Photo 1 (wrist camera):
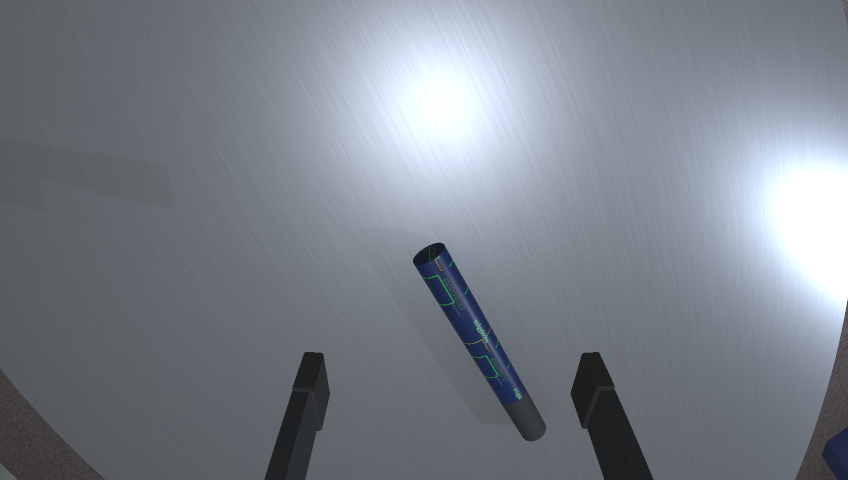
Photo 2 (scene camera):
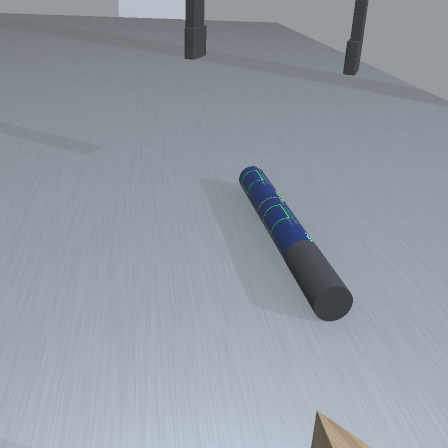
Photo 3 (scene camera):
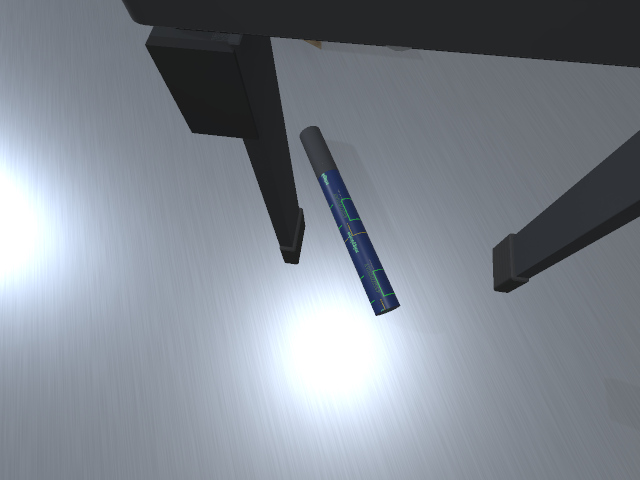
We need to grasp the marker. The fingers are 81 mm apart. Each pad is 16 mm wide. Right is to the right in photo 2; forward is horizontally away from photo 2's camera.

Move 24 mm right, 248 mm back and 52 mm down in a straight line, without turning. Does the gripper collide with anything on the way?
No.
